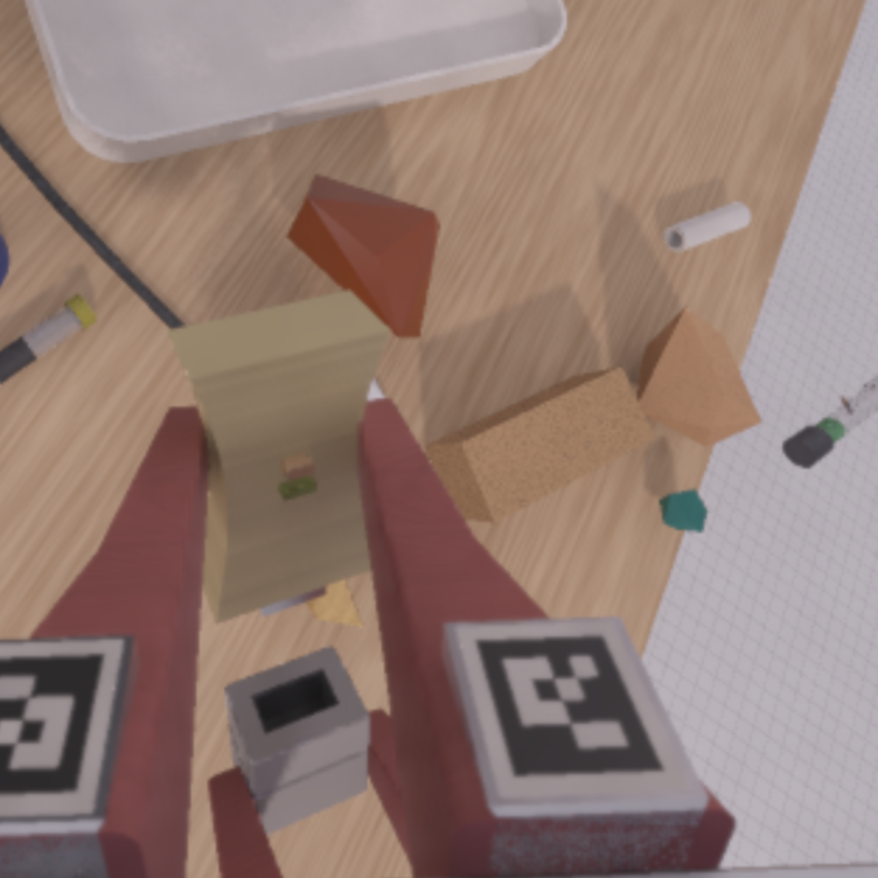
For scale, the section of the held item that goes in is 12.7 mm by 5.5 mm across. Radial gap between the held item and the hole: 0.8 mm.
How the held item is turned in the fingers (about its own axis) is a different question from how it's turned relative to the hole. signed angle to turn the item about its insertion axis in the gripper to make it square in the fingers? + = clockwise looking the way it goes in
+20°
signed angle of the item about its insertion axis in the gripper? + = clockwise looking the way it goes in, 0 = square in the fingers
-20°
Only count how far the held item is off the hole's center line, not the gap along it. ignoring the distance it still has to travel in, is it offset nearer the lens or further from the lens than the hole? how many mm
further from the lens, 4.1 mm
